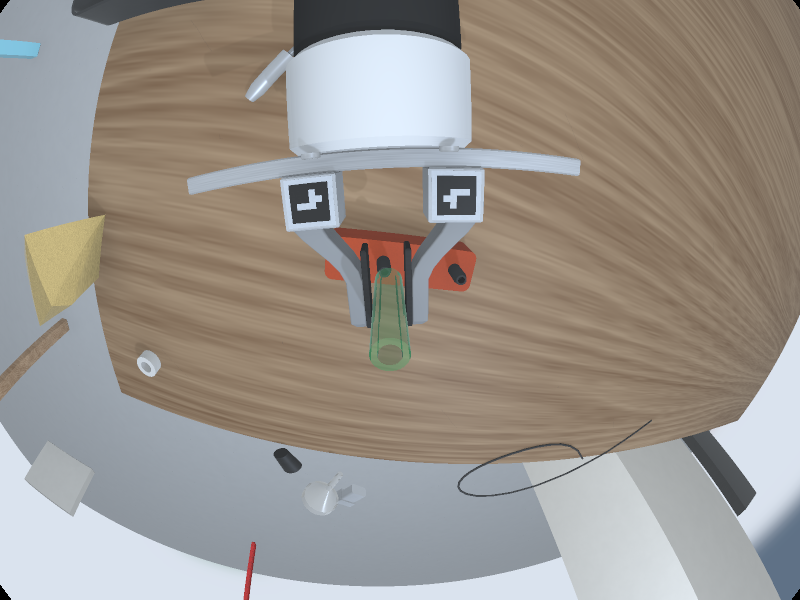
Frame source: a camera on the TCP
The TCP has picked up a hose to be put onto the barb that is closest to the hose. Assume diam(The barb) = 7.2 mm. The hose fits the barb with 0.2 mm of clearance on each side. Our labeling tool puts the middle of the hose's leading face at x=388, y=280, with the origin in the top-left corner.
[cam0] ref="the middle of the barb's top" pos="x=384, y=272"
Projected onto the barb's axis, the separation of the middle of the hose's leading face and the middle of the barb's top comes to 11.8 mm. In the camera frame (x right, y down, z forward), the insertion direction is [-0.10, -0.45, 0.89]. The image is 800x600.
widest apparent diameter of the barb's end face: 12 px
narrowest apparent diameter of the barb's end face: 11 px
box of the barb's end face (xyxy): [378, 266, 390, 277]
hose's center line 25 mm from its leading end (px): x=389, y=306
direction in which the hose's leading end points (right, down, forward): [-0.05, -0.45, 0.89]
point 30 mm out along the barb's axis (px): x=388, y=300
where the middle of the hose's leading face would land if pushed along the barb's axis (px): x=387, y=270
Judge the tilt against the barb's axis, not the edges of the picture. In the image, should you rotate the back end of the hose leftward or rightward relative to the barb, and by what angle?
Rightward, 3°
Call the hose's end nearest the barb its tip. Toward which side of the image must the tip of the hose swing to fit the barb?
Left
